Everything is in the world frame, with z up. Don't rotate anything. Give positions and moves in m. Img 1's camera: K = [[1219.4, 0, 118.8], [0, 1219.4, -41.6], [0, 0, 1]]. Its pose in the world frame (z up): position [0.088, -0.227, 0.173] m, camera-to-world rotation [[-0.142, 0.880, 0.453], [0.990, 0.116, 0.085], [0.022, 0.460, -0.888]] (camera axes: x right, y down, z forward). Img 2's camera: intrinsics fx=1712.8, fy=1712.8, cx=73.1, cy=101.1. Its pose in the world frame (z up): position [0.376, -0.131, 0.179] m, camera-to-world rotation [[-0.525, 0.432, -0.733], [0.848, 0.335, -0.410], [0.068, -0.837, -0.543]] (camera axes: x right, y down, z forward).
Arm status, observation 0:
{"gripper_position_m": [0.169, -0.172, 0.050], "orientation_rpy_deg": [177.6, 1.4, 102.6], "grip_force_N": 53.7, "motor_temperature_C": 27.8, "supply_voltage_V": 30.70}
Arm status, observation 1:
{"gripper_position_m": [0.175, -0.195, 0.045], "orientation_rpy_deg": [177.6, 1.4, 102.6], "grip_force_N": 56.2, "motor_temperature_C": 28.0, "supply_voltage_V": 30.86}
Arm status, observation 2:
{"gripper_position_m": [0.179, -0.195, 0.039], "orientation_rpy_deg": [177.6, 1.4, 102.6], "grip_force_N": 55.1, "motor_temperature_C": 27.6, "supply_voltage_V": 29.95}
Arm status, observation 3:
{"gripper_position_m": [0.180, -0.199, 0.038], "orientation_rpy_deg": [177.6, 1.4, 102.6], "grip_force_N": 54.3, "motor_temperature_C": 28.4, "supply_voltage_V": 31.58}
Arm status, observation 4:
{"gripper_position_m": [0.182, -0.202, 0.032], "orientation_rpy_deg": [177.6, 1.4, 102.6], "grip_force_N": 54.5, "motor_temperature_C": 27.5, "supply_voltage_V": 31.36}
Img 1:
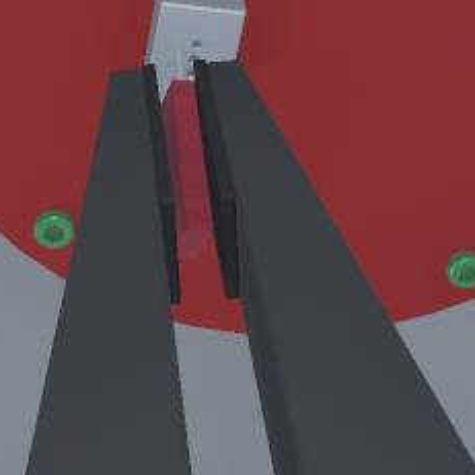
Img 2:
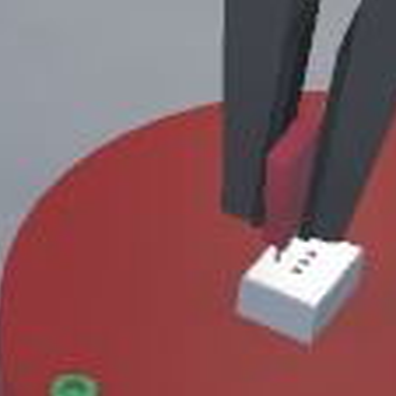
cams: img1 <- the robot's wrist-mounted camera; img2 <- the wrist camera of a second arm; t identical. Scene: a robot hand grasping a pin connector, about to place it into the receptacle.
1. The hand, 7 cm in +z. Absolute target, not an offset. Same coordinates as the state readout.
[0.182, -0.202, 0.102]
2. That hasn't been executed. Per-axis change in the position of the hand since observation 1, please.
[0.007, -0.007, -0.013]
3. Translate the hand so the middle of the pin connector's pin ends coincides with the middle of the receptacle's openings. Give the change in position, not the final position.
[0.000, 0.003, -0.001]
